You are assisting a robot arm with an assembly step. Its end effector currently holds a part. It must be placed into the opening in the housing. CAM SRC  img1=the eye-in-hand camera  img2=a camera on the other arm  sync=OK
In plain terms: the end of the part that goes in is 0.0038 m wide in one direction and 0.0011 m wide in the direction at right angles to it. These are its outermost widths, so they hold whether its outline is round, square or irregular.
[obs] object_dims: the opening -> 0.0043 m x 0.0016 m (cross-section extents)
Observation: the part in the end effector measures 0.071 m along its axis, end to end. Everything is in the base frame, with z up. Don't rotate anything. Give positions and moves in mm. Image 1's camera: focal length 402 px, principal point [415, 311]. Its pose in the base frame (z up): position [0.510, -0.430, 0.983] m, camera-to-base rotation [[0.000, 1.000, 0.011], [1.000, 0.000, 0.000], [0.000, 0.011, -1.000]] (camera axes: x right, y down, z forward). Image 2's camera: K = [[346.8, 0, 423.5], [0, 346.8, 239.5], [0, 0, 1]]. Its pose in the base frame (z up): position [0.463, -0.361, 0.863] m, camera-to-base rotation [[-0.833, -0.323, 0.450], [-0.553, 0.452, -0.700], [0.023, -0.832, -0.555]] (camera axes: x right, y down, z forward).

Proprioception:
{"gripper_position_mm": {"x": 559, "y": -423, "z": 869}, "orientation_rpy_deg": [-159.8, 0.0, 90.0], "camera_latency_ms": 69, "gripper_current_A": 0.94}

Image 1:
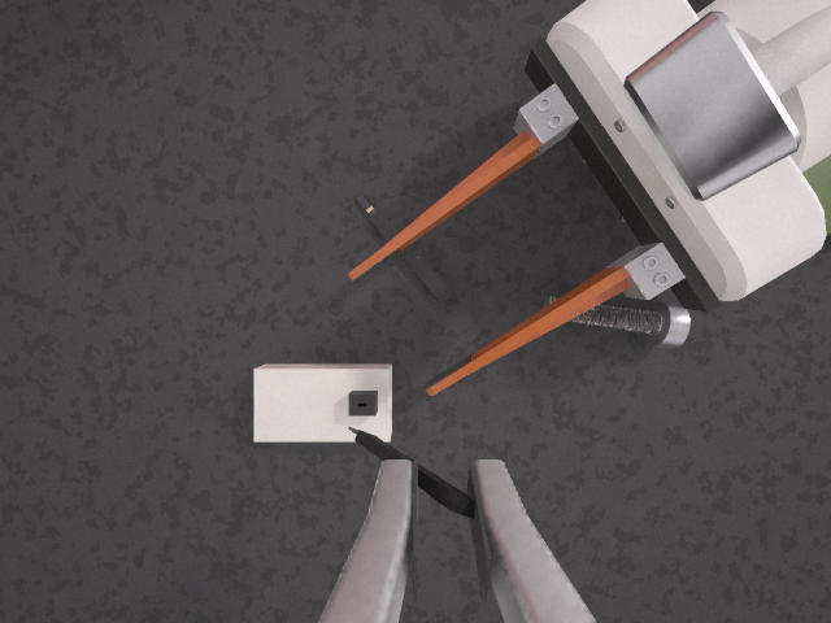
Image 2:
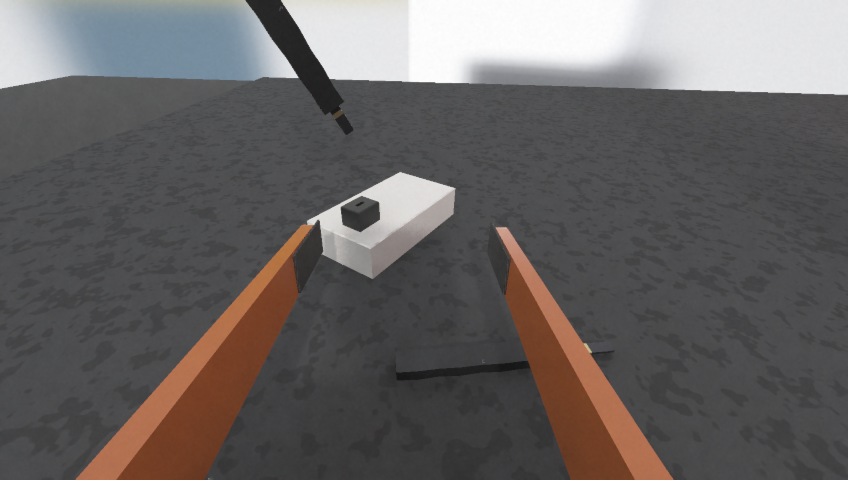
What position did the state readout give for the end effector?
{"x": 559, "y": -423, "z": 869}
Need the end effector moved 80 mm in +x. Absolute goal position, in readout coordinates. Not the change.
{"x": 639, "y": -423, "z": 869}
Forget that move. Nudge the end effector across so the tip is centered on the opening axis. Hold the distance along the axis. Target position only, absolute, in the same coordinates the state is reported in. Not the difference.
{"x": 557, "y": -423, "z": 869}
